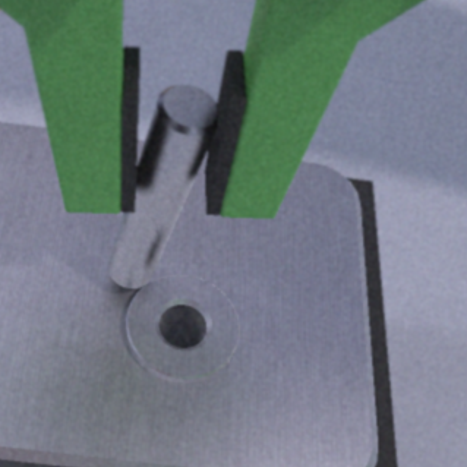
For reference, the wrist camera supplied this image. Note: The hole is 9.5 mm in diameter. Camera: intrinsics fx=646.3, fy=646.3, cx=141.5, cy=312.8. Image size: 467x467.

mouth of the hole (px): [183, 324]
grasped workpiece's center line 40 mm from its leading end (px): [179, 135]
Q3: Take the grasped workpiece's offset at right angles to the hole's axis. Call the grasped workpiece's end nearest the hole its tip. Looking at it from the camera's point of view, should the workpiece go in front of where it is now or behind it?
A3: front
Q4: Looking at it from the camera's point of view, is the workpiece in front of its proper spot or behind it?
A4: behind
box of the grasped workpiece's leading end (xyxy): [110, 253, 148, 286]
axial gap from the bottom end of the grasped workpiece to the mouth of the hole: 1.6 mm
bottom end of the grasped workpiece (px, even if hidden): [129, 269]
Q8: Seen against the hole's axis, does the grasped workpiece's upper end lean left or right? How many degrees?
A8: right, 7°
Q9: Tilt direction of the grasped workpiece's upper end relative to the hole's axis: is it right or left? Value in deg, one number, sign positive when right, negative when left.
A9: +7
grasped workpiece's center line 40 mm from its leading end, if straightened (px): [148, 131]
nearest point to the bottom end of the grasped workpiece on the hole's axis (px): [184, 320]
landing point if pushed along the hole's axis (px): [129, 273]
